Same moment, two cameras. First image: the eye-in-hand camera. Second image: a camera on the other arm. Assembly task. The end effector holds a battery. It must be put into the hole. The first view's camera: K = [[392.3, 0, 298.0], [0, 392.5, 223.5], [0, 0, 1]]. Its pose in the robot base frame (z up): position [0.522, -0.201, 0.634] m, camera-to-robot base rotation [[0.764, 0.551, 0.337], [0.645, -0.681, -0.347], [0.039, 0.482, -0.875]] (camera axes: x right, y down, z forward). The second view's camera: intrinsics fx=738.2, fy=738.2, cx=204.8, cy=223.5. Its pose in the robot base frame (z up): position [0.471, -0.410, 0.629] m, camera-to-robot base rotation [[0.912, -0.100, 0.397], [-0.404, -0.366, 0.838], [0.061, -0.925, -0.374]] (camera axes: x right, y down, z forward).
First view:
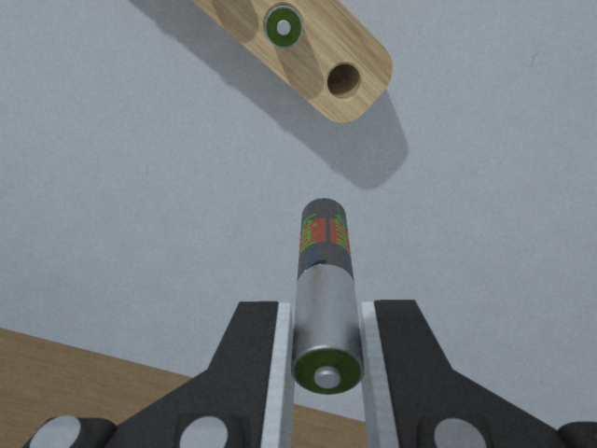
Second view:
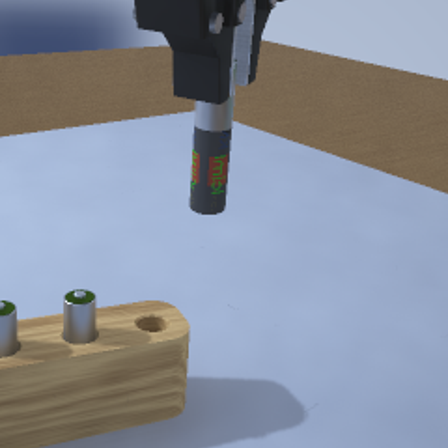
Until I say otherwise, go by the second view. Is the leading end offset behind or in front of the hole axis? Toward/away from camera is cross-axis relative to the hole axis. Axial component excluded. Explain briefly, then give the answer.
The second view: leading end at (207, 207), hole at (152, 322)
The first view: leading end at (323, 216), hole at (344, 82)
Let g be the gap along the axis, d the offset away from the second view's camera, and s the offset to the right in the second view
s ≈ 15.2 mm
In the second view it looks 33.7 mm out along the axis: 0.87 g + 0.5 d - 0.02 s = 33.7
In the first view it looks -23.2 mm across the axis (right is positive): 0.96 d - 0.29 s = -23.2
Solving: g = 50.3 mm, d = -19.6 mm
So: in front
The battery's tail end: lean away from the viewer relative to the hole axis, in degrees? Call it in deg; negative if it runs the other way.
-5
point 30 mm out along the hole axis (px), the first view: (360, 101)
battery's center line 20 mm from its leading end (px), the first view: (325, 268)
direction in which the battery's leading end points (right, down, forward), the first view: [0.04, -0.52, 0.85]
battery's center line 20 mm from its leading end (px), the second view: (211, 143)
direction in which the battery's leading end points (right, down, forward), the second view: [-0.06, 0.89, 0.46]
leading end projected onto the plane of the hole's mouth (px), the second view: (197, 356)
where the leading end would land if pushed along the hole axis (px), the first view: (310, 149)
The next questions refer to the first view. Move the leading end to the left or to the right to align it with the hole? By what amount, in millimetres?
right, 10.8 mm
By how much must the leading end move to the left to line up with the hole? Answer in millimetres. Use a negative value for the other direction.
-10.8
